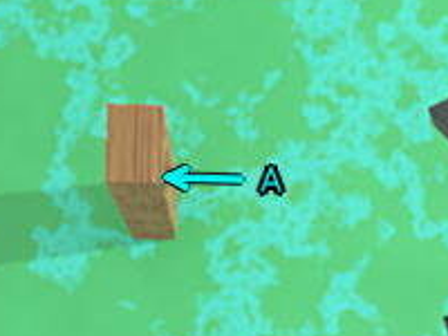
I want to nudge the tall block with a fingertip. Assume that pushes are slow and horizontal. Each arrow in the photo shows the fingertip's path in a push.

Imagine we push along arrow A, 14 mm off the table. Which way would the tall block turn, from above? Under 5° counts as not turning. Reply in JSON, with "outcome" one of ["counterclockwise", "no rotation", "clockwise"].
{"outcome": "counterclockwise"}
